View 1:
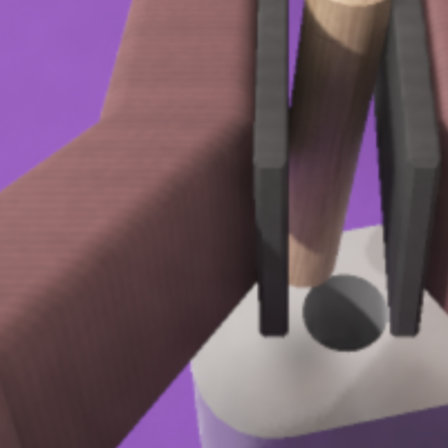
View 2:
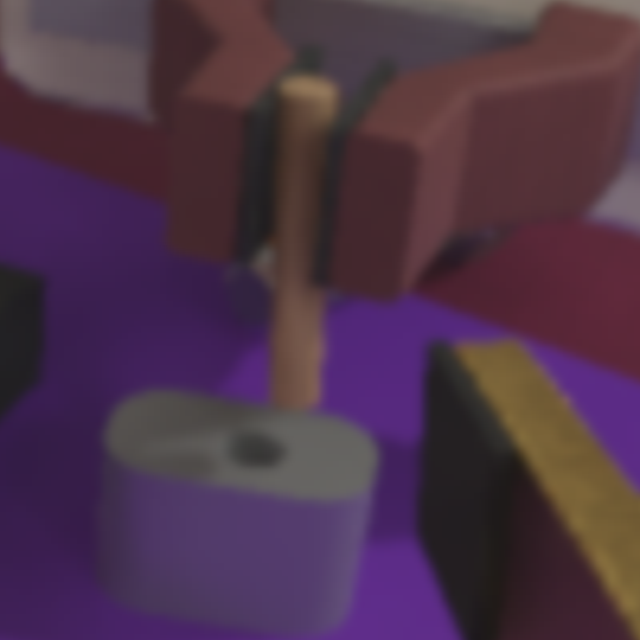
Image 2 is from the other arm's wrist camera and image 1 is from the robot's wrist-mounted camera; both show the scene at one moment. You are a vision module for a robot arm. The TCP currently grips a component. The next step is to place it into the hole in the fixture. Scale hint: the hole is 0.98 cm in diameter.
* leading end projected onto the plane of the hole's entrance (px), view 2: [284, 460]
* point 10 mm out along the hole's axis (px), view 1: [348, 264]
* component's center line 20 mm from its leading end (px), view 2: [299, 268]
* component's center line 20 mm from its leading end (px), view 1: [321, 152]
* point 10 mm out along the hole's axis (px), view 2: [260, 390]
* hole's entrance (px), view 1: [345, 312]
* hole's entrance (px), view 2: [253, 449]
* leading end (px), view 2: [293, 399]
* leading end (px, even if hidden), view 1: [302, 259]
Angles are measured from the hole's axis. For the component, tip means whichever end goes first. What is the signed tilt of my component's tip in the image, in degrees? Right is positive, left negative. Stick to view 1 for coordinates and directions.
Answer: -5°
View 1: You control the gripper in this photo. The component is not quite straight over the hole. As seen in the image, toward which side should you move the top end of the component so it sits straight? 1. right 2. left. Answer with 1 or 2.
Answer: 2
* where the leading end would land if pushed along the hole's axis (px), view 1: [301, 308]
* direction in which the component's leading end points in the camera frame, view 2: [0.03, 0.89, 0.45]
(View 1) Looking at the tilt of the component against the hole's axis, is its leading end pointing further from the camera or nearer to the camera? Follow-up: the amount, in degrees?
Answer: 1 degree further
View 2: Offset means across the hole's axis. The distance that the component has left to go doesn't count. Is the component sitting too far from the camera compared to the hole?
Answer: No
